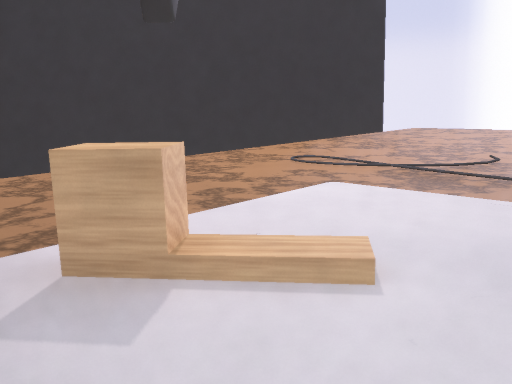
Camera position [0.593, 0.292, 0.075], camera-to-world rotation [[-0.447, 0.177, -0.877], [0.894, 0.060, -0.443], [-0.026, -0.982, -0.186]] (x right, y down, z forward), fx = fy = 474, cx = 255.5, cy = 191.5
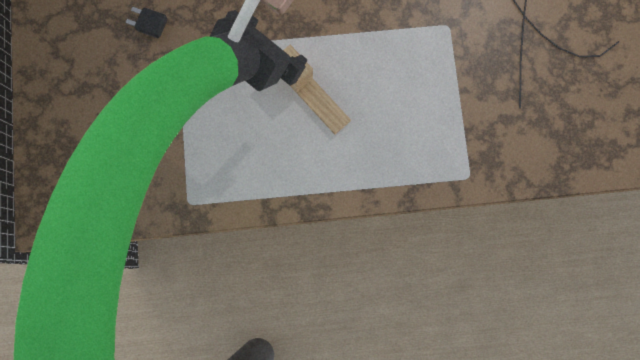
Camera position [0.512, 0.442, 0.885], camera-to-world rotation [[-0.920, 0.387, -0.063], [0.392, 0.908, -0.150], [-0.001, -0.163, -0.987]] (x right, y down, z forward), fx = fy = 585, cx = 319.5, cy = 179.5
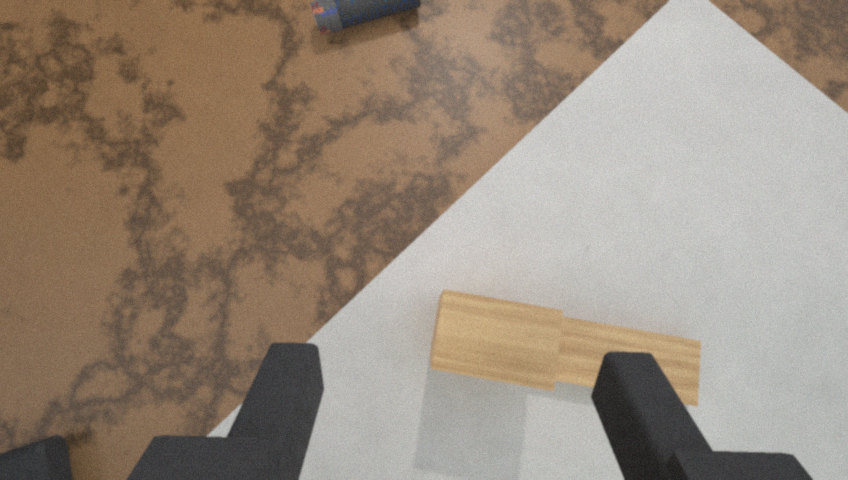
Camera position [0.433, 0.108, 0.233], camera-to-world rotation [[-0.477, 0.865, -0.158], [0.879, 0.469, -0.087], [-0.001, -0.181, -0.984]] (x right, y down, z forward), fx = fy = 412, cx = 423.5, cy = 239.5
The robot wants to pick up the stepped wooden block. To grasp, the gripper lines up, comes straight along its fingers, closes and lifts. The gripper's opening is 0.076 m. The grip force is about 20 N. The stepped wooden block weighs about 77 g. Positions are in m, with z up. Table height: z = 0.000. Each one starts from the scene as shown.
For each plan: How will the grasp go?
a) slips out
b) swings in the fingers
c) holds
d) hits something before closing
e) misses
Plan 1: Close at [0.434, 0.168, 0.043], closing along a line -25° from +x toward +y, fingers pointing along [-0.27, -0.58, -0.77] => a
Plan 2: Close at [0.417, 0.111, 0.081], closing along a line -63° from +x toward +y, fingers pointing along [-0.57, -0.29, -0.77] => e
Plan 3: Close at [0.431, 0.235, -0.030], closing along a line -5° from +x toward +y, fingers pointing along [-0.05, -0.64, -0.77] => d
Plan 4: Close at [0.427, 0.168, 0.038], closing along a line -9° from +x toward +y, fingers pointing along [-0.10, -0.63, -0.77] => a
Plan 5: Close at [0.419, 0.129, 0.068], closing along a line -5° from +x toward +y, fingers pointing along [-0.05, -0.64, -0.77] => e
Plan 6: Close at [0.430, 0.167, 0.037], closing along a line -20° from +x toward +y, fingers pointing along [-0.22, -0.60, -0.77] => a
